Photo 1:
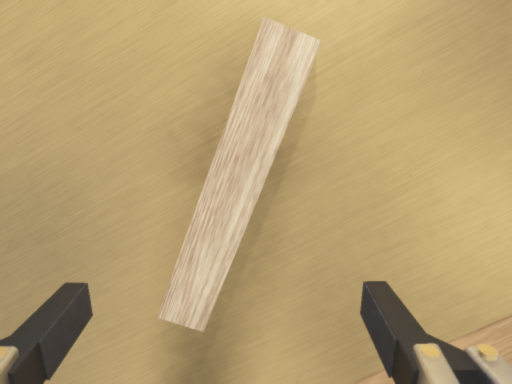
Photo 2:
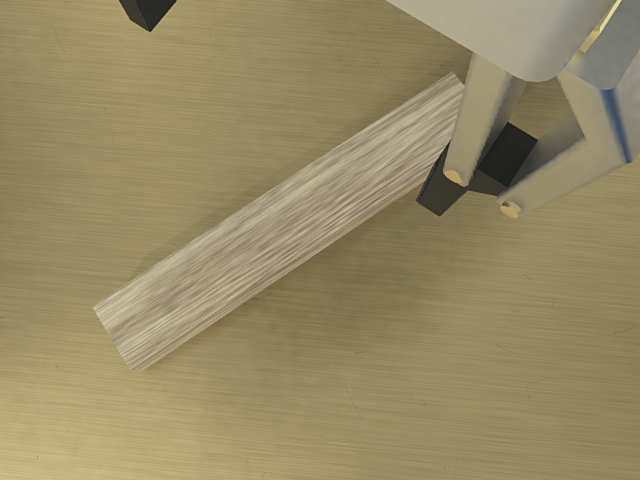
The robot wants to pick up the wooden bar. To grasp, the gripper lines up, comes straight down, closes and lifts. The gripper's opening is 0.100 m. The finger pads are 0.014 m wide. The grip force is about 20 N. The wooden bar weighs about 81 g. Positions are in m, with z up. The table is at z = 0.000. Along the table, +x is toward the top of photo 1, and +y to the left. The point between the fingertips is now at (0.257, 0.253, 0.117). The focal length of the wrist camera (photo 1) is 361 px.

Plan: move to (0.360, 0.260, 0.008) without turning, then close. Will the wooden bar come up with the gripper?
No.
